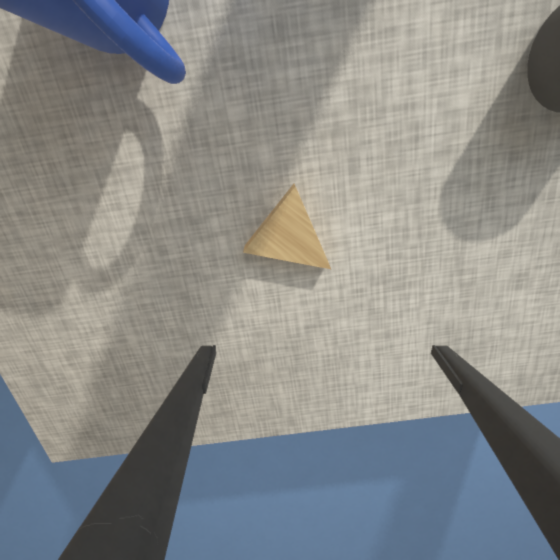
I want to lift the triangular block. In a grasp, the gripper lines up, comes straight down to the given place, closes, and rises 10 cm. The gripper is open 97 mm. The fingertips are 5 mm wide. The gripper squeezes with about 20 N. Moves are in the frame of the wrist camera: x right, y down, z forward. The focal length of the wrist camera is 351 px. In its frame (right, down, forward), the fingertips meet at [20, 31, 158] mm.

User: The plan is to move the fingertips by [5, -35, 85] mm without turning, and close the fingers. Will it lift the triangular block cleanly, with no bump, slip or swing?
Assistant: No.

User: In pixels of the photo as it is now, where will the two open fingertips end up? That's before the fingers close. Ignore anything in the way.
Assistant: [245, 273] and [385, 274]

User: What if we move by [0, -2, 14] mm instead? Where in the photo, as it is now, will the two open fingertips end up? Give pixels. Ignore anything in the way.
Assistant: [221, 340] and [418, 340]

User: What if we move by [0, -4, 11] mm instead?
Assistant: [220, 337] and [421, 337]
